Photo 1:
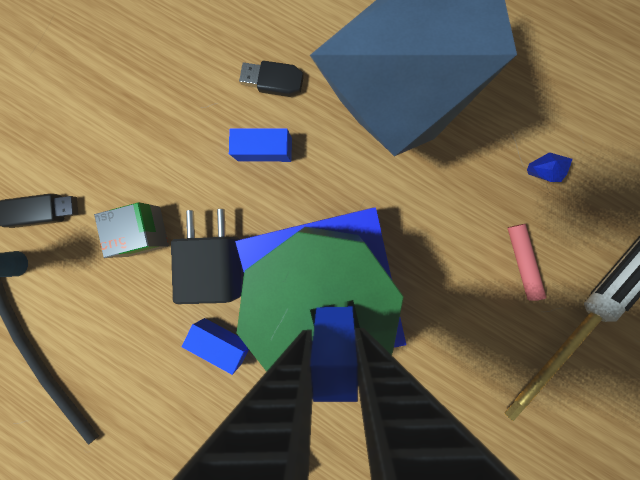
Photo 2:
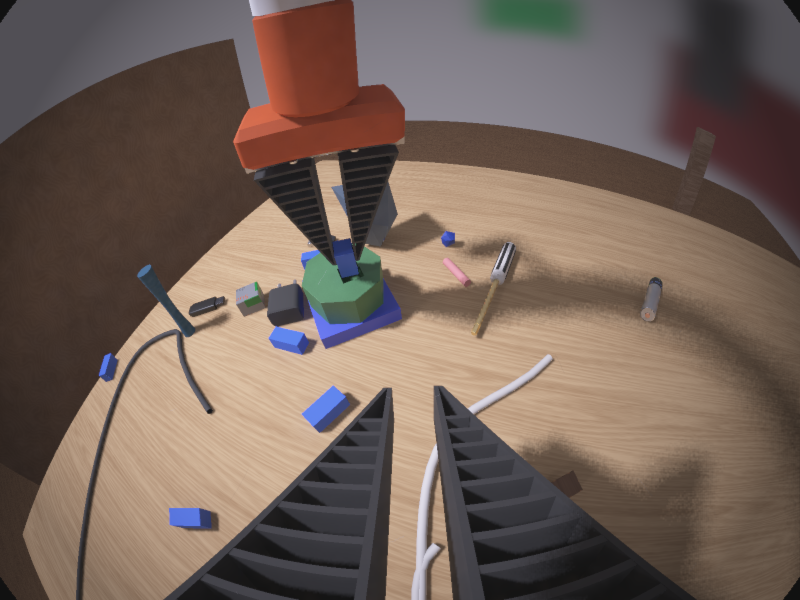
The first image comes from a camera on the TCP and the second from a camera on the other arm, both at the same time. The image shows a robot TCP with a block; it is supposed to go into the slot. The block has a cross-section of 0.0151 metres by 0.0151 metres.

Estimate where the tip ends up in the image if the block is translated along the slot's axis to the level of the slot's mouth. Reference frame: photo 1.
(335, 319)
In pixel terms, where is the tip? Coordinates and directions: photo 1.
(335, 321)
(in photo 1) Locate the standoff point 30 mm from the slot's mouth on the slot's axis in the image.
(337, 360)
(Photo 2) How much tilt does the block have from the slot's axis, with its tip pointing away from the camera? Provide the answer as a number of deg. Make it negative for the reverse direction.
13
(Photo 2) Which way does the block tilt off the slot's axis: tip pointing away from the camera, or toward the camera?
away
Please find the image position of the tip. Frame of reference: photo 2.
(348, 268)
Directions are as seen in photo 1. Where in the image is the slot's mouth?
(336, 325)
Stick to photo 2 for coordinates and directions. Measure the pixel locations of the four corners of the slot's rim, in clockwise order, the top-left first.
(336, 268), (357, 261), (364, 275), (343, 283)
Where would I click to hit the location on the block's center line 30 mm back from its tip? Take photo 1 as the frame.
(334, 374)
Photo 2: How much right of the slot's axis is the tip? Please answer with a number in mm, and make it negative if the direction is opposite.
-0.4
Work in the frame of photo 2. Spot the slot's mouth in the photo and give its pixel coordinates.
(350, 272)
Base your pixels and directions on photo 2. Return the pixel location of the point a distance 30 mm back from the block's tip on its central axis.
(343, 250)
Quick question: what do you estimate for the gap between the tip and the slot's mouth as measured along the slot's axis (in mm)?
1.9 mm
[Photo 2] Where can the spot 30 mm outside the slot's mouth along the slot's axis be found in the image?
(344, 247)
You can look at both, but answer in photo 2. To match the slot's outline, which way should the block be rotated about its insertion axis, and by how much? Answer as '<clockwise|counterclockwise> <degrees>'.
counterclockwise 11
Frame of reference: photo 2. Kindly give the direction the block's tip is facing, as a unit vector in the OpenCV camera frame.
[0.00, 0.40, 0.92]
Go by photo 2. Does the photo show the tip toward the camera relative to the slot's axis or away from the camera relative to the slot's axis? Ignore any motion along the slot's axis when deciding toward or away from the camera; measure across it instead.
away
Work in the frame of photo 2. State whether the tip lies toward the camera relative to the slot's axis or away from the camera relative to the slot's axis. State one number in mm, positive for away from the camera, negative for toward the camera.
2.7
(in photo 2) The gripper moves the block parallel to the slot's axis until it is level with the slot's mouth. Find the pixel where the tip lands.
(349, 270)
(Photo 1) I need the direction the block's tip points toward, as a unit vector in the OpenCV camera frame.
[0.05, -0.34, 0.94]
